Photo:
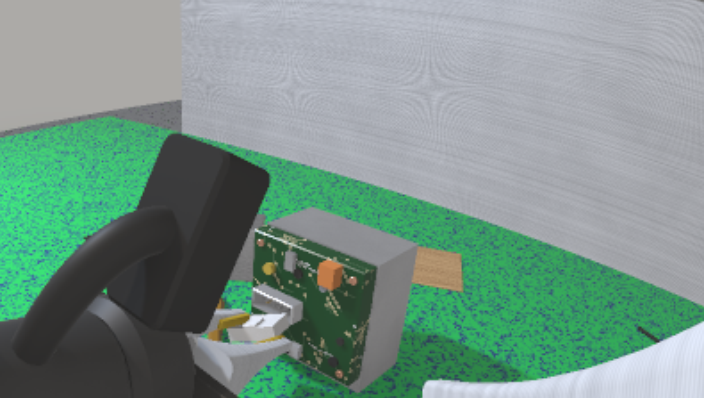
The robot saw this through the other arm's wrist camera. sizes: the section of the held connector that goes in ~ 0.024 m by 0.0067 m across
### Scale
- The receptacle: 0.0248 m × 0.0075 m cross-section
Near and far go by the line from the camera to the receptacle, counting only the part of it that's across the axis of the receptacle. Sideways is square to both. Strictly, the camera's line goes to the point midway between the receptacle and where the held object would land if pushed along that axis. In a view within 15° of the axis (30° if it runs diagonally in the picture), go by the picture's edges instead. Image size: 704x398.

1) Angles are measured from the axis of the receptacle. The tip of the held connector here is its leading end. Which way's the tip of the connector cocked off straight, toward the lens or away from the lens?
Away
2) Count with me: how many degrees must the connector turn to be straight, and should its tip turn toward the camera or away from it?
14 degrees, toward the camera.
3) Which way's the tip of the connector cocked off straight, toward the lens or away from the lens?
Away
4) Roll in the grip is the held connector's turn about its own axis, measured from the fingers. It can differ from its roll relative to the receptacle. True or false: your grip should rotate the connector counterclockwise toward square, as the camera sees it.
False
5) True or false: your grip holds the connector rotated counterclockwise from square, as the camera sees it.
True
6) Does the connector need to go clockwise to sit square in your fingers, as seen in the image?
Yes
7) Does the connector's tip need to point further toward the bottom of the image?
Yes
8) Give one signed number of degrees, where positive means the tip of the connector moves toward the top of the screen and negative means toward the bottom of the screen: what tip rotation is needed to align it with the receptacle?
-8
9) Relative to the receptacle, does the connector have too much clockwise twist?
No.
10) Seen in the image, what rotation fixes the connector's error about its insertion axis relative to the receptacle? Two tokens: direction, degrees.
clockwise 21
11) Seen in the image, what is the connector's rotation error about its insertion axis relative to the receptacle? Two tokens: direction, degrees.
anticlockwise 21
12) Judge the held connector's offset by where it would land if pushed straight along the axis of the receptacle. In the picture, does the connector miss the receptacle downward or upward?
It misses downward in the picture.
